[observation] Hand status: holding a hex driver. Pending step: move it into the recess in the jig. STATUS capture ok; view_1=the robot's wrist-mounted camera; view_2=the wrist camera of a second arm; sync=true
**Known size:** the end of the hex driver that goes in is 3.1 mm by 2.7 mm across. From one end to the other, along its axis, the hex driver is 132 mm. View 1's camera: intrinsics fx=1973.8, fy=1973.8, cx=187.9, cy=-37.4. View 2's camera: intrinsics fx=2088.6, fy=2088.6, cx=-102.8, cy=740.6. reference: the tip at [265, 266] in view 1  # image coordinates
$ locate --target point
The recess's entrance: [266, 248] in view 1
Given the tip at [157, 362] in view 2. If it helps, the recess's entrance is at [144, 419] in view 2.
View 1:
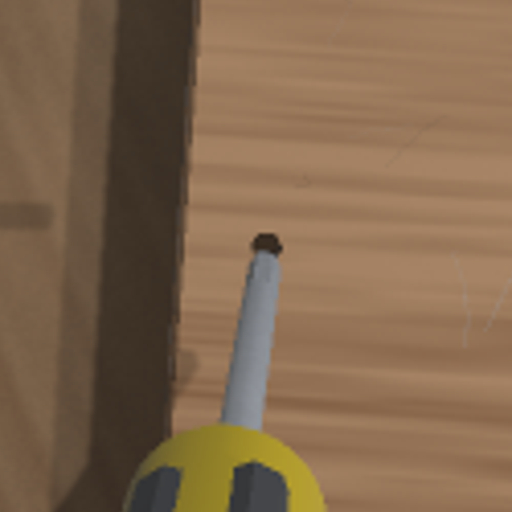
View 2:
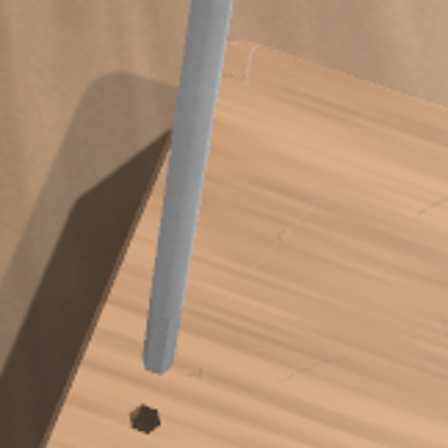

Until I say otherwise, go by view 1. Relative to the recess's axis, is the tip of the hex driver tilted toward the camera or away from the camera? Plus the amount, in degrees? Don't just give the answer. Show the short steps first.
If it were straight, the hex driver would be seen about 18° from end-on
It's seen about 16° from end-on
Its back end leans 18 - 16 = 2° toward the camera, so its tip points away from the camera
Answer: 2° away
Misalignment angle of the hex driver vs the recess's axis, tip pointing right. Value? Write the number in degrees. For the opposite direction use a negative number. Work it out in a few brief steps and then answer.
Tip at [265, 266]
50 mm back along its center line: [234, 464]
If it were straight, that would be at [290, 483]
The difference has a component of 53.7 px left
At about 14.14 px/mm, that's 53.7 / 14.14 = 3.8 mm
Its back end leans asin(3.8 / 50) = 4° that way, so its tip points right
Answer: 4
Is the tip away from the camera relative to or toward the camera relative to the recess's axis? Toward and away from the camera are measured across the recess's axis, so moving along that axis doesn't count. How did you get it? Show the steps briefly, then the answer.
View 1: tip at [265, 266], recess at [266, 248]
View 2: tip at [157, 362], recess at [144, 419]
Let g be the gap along the axis, d the offset away from view 1's camera, and s the offset to the right in view 1
s ≈ -0.3 mm
In view 1 it looks 1.7 mm out along the axis: 0.3 g + 0.95 d = 1.7
In view 2 it looks 5.5 mm out along the axis: 0.5 g - 0.86 d + 0.1 s = 5.5
Solving: g = 9.2 mm, d = -1.1 mm
Answer: Toward
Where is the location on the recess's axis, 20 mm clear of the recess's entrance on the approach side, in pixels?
[274, 314]
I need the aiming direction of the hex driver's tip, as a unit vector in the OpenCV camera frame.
[0.08, -0.13, 0.99]
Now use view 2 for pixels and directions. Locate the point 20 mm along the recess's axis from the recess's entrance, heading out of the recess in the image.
[176, 314]
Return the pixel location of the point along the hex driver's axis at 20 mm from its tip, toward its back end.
[176, 238]
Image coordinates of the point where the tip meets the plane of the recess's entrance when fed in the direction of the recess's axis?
[143, 408]
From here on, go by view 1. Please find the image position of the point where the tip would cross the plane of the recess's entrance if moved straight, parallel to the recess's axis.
[261, 237]
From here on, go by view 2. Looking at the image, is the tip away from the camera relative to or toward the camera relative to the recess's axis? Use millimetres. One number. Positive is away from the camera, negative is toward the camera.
1.1
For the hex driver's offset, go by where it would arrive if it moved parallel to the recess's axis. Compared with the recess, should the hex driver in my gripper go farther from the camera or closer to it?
It should go closer to the camera.
